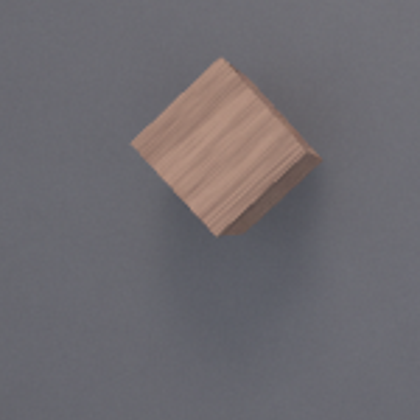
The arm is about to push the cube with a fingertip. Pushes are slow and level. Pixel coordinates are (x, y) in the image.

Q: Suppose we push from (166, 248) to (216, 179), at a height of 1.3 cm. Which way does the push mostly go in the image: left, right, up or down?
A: up

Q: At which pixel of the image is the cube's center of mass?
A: (233, 152)

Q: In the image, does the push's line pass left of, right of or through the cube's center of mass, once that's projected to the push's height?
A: Through it

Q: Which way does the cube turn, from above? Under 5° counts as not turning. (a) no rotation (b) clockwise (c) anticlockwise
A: a
